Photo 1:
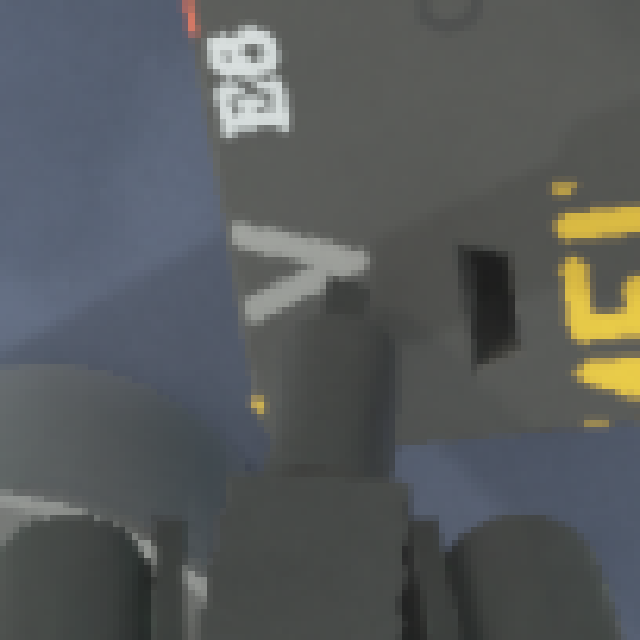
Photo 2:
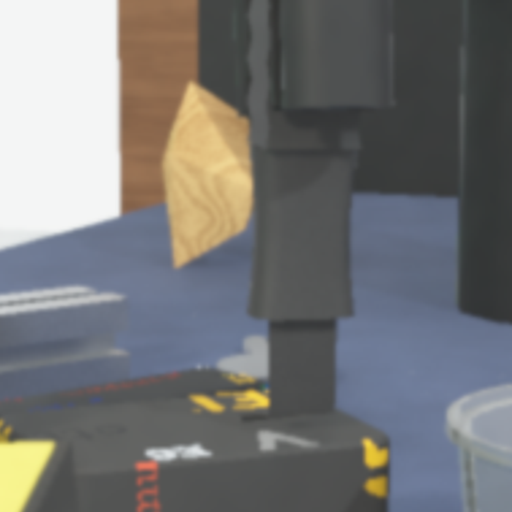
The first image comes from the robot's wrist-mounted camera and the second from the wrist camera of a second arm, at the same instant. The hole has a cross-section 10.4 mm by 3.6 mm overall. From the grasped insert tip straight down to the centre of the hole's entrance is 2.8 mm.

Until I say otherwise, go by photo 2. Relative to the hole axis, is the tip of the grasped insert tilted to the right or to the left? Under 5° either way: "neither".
neither

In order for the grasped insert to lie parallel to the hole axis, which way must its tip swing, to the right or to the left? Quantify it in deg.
0.6° right

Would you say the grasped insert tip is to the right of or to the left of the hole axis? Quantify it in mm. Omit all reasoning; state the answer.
3.9 mm right

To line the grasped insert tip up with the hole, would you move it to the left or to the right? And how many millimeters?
3.9 mm left

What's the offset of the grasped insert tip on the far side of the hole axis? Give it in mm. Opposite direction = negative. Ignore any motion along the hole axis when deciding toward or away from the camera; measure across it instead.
-10.3

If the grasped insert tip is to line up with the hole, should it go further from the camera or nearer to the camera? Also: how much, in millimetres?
10.3 mm further

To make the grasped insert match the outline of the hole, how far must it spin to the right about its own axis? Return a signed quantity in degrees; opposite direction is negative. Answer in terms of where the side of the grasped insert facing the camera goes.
+9.6
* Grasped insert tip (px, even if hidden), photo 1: (348, 330)
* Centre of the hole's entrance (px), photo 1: (490, 306)
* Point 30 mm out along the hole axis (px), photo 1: (491, 480)
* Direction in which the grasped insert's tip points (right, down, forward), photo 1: [0.12, -0.33, 0.94]
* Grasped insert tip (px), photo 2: (298, 412)
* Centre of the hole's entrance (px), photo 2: (271, 415)
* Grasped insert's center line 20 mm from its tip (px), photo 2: (301, 272)
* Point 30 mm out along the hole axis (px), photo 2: (272, 211)
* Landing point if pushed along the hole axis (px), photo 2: (298, 431)
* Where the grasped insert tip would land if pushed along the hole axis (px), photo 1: (350, 316)

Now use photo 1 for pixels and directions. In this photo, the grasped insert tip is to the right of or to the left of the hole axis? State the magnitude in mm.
10.9 mm left

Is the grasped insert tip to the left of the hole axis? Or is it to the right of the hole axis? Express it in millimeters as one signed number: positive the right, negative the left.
-10.9
